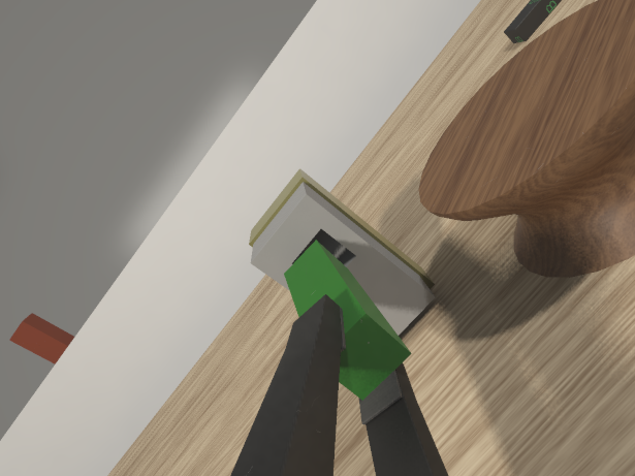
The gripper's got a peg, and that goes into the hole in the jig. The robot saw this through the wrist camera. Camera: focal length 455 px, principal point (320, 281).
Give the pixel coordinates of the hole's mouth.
(324, 259)

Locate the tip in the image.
(316, 271)

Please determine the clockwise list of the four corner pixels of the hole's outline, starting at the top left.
(321, 228), (356, 255), (326, 289), (291, 263)

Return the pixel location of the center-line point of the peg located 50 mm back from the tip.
(340, 315)

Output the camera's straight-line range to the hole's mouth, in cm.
22.6 cm

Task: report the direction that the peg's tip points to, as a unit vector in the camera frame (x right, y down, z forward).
[-0.19, -0.36, 0.91]

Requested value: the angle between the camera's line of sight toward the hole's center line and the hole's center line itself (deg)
21.3 degrees

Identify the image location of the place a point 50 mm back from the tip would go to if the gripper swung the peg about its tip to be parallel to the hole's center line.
(327, 320)

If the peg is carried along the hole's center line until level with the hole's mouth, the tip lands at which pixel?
(315, 265)

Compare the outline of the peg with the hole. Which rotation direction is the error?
Clockwise

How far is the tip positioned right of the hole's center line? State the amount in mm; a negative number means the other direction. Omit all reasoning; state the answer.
-5.0

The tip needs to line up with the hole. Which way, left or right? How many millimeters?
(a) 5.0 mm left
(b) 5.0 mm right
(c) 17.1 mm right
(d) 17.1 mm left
b

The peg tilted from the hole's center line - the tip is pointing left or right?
Left
